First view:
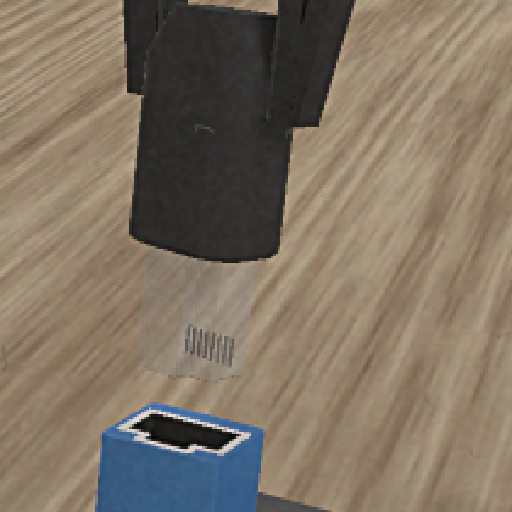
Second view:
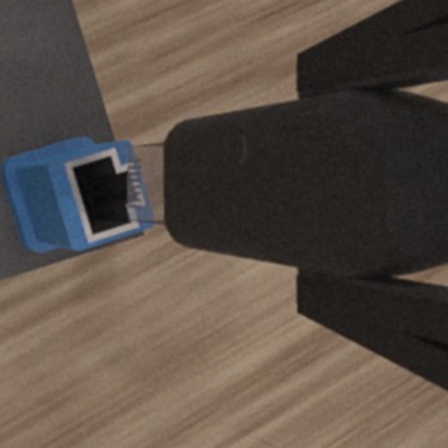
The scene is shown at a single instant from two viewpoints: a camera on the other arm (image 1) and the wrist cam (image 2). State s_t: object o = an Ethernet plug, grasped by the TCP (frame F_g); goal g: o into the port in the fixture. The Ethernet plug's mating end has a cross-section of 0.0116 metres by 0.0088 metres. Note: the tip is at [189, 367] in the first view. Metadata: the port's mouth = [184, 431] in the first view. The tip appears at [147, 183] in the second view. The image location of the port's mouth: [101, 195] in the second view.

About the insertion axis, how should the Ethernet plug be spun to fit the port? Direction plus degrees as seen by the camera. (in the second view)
CCW 16°
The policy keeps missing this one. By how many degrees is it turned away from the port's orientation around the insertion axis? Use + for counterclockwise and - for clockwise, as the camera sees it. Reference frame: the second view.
-16°
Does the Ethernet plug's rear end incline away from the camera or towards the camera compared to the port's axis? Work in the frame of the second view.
Towards
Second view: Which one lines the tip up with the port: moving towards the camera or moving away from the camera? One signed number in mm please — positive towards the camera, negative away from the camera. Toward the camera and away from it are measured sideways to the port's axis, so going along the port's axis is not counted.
2.6
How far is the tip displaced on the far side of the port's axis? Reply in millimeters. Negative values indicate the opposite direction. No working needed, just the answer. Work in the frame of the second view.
2.6
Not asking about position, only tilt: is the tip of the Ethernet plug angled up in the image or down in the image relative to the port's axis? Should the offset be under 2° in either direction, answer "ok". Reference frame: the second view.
ok
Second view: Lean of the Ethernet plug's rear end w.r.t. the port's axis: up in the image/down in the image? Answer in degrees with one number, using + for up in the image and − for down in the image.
-1
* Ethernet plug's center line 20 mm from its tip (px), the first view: [207, 205]
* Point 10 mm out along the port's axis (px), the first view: [192, 354]
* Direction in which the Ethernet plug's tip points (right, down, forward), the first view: [-0.10, 0.98, 0.15]
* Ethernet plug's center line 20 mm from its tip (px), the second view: [238, 183]
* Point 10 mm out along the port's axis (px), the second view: [134, 195]
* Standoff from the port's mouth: 9.3 mm
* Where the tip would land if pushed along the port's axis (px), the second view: [116, 183]
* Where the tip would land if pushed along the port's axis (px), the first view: [182, 440]
